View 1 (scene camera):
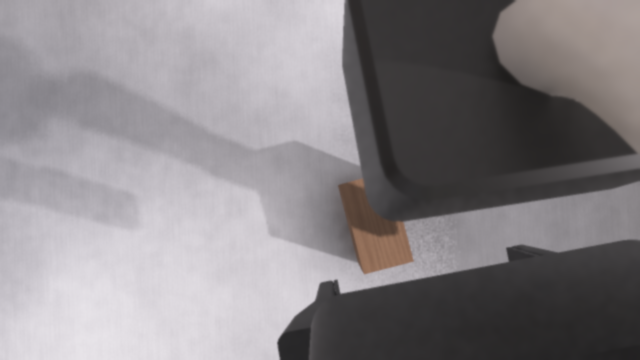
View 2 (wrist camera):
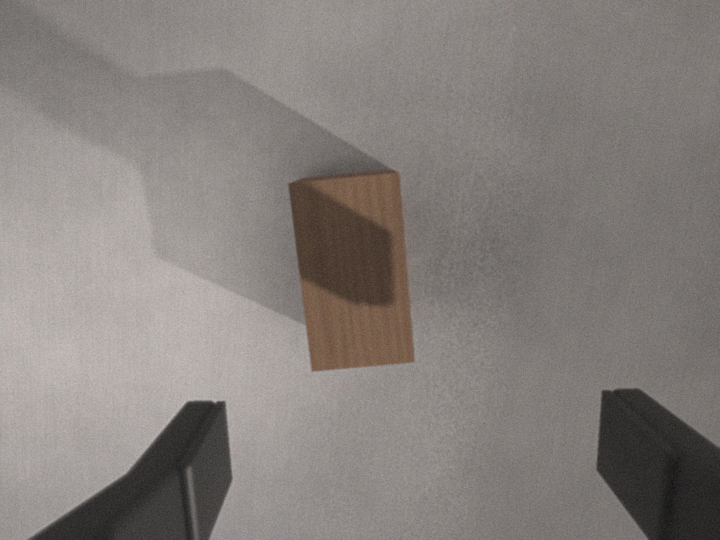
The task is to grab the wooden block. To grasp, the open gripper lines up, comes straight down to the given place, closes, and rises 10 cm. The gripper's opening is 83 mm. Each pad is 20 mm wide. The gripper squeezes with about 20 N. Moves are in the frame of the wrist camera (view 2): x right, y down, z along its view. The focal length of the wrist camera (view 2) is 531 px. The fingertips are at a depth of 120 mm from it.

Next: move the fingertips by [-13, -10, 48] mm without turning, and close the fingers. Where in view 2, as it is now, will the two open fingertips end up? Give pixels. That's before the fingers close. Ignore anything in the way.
[226, 358] and [489, 351]

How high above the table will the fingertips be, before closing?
20 mm

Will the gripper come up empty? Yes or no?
No
